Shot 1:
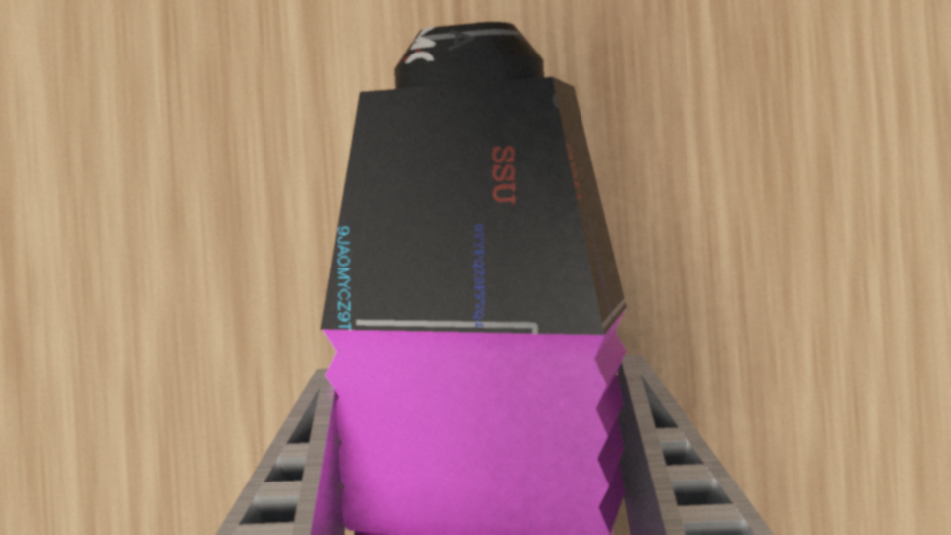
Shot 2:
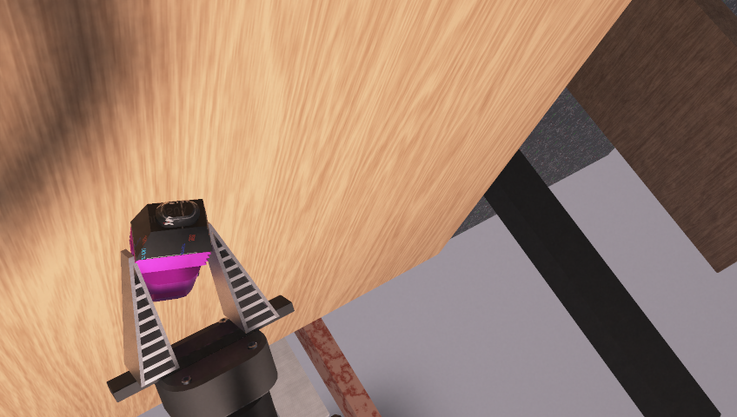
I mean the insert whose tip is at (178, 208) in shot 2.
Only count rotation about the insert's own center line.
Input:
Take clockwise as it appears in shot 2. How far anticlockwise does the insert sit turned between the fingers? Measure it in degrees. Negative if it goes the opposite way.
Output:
-18
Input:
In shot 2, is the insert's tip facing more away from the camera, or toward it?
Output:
toward
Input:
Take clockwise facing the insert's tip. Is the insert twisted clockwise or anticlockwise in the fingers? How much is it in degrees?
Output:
18° clockwise
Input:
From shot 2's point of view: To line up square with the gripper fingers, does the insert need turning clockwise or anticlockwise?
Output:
anticlockwise
